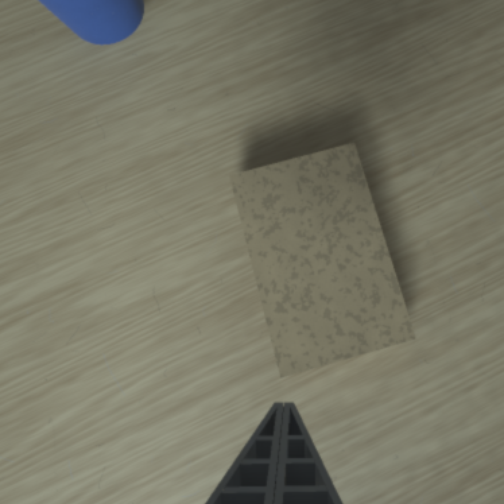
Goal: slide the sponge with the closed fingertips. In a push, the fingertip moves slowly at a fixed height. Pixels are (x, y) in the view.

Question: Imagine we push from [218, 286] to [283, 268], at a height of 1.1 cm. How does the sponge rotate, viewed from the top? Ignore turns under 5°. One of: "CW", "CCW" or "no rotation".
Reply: no rotation
